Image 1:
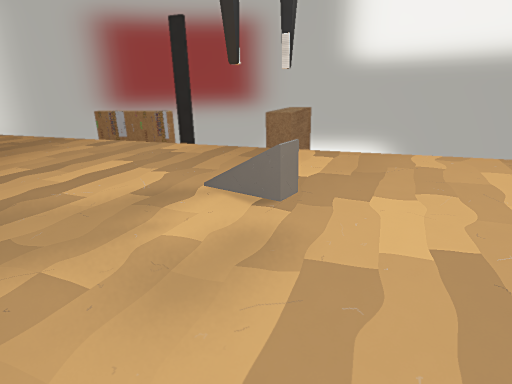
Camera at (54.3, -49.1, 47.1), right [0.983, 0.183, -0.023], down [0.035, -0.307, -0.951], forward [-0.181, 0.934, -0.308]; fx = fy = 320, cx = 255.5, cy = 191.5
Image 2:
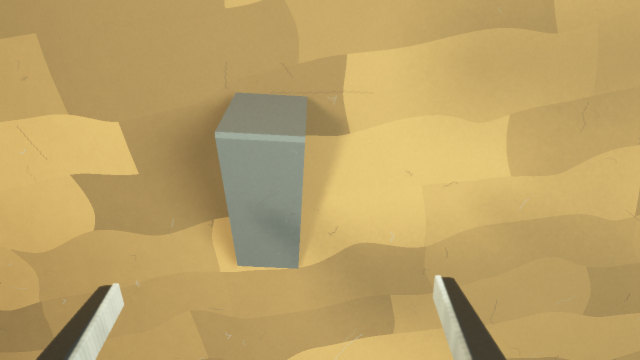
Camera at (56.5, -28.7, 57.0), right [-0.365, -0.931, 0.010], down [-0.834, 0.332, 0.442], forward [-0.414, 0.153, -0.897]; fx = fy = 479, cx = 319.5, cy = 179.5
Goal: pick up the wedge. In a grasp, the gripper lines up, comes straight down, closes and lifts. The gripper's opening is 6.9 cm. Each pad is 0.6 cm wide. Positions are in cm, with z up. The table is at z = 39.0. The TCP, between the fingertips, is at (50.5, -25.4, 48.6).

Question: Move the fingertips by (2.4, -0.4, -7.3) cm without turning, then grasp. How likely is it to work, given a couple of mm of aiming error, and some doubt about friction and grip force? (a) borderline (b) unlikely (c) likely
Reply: b
